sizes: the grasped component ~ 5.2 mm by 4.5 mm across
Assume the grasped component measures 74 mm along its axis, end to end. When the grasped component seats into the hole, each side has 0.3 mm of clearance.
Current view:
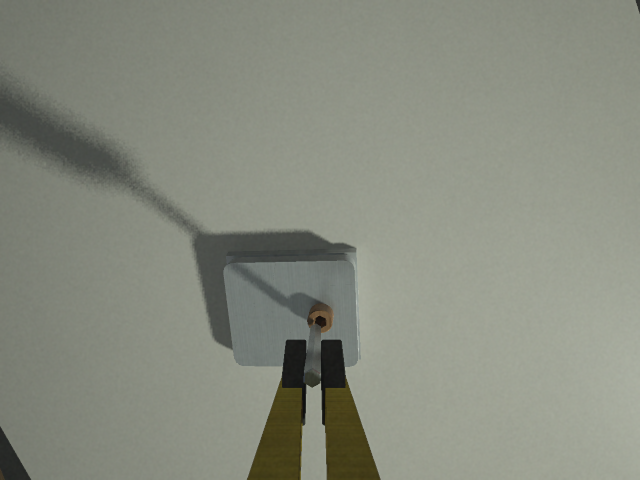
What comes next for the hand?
Tilt the grasped component's rear end 19 deg away from the camera, pivoting on its tip. Twist it 4 deg counterclockwise, as seen from its rear end. Move the grasped component 1.0 mm right and 2.6 mm toward the camera. Then guide it straight in.

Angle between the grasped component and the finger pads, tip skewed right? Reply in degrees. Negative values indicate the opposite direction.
1
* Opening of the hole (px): (319, 321)
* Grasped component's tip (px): (315, 329)
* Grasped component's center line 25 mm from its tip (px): (314, 340)
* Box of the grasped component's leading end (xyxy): [310, 323, 320, 334]
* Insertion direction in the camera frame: [0.12, -0.26, 0.96]
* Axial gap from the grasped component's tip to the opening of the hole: 2.6 mm
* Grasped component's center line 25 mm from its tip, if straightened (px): (308, 359)
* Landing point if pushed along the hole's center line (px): (316, 326)
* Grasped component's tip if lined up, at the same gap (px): (319, 324)
